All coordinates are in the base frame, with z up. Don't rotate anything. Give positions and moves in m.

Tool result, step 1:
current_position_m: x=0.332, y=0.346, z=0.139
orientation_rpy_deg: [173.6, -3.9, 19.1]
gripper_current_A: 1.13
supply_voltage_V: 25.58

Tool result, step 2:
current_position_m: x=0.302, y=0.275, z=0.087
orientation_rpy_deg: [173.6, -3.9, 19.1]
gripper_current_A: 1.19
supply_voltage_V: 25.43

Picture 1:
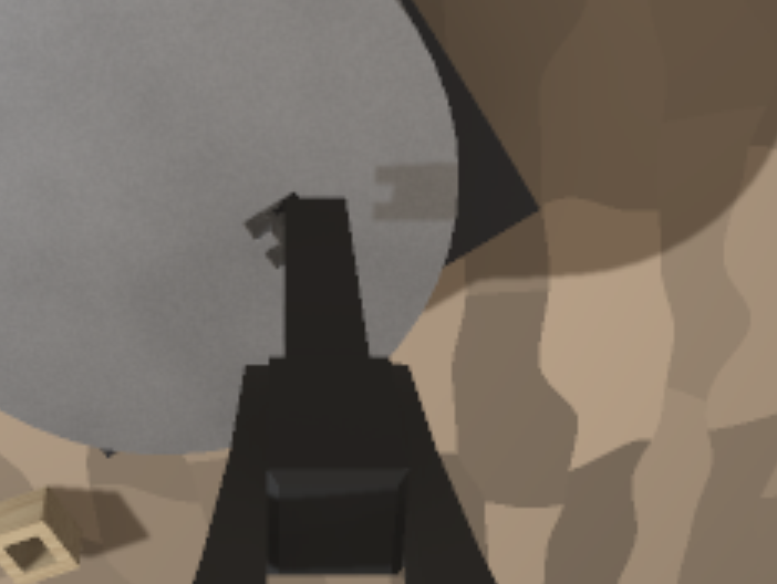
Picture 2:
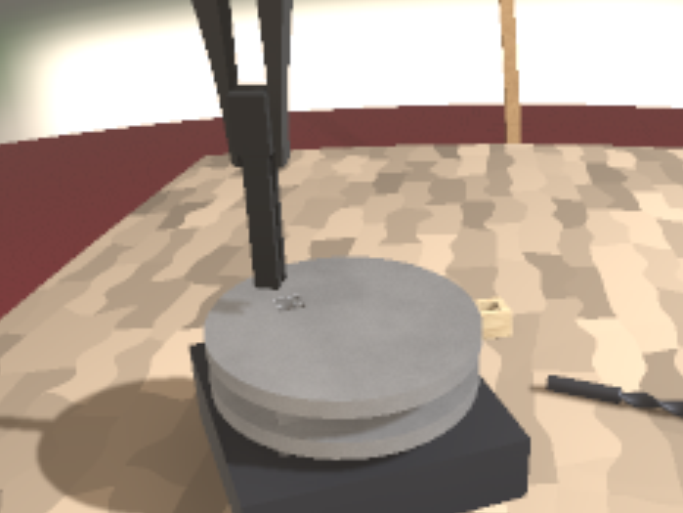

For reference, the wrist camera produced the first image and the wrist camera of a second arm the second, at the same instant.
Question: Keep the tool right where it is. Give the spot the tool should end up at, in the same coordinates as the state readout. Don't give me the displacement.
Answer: x=0.302, y=0.275, z=0.087
